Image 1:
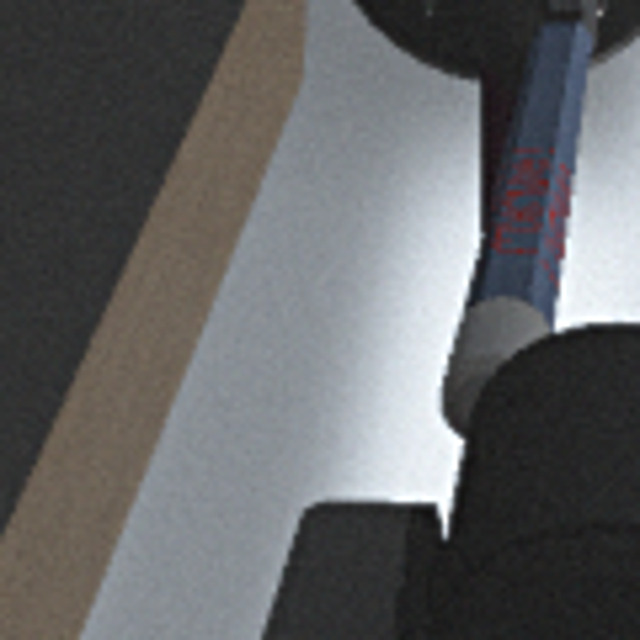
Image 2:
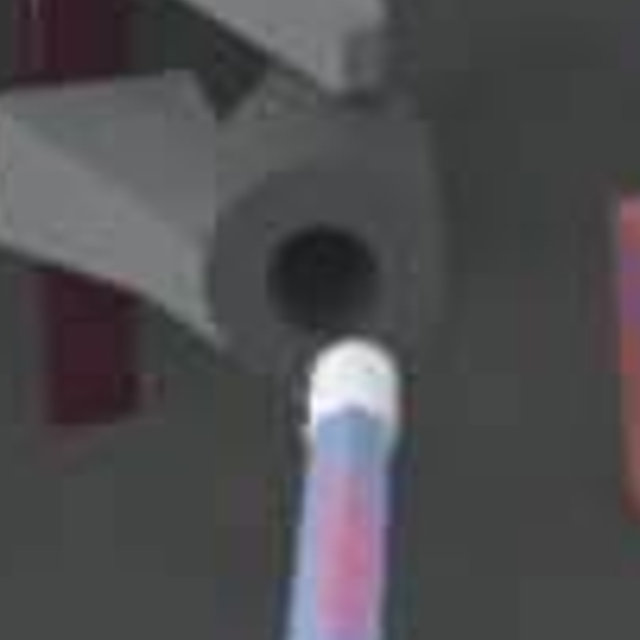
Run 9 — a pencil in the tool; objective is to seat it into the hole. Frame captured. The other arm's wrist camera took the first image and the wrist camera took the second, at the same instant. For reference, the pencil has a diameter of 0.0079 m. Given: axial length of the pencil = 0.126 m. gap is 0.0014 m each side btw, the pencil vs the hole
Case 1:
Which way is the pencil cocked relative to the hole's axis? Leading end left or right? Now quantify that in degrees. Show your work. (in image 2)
Leading end at (355, 377)
30 mm back along its center line: (342, 539)
If it were straight, that would be at (355, 541)
The difference has a component of 12.9 px left
At about 11.98 px/mm, that's 12.9 / 11.98 = 1.1 mm
Its back end leans asin(1.1 / 30) = 2° that way, so its leading end points right
So: Right, 2°

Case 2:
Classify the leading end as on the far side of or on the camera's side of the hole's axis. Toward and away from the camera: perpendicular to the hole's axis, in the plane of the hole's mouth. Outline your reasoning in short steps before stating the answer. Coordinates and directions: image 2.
Image 2: leading end at (355, 377), hole at (323, 282)
Image 1: leading end at (490, 408), hole at (614, 455)
Let g be the gap along the axis, d the offset away from image 2's camera, and s the offset to the right in image 2
s ≈ 3.1 mm
In image 2 it looks 8.6 mm out along the axis: 0.4 g + 0.92 d - 0.02 s = 8.6
In image 1 it looks 3.1 mm out along the axis: 0.52 g + 0.03 d + 0.86 s = 3.1
Solving: g = 0.3 mm, d = 9.3 mm
So: Far side
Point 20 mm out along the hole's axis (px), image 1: (619, 333)
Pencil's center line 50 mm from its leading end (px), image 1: (534, 181)
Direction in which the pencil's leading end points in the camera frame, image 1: [-0.03, 0.34, -0.94]
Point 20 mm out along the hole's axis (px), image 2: (320, 381)
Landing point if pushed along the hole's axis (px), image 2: (355, 376)
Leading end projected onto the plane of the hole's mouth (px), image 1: (490, 410)
